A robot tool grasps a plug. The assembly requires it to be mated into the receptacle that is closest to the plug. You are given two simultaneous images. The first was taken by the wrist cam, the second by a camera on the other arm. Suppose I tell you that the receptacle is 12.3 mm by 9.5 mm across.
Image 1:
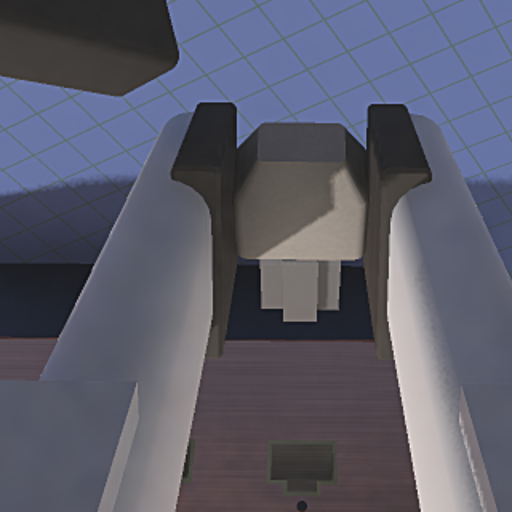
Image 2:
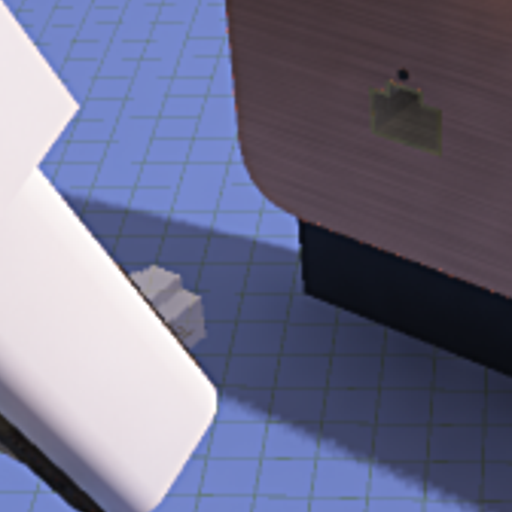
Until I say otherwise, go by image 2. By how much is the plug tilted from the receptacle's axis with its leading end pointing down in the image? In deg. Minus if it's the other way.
0
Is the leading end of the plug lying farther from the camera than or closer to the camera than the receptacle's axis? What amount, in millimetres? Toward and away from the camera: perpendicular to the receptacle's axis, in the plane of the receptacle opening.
closer, 1.0 mm
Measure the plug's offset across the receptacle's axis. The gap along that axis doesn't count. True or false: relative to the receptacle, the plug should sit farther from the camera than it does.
True
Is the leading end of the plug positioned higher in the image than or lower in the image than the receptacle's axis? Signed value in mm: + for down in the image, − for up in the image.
-0.1
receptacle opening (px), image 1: (302, 462)
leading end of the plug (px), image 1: (300, 291)
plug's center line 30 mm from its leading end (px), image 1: (301, 157)
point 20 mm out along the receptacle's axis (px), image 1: (302, 409)
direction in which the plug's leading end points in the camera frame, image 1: [-0.01, 0.76, 0.65]
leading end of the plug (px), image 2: (172, 301)
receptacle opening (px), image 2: (405, 121)
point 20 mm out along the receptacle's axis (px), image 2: (330, 179)
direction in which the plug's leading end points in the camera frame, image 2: [0.57, -0.58, 0.58]
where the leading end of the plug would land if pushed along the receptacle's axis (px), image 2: (409, 118)
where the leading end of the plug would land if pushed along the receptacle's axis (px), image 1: (298, 465)
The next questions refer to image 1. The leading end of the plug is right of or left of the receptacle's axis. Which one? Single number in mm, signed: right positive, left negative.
-0.7
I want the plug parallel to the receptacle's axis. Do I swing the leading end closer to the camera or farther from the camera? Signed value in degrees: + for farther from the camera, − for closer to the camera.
0
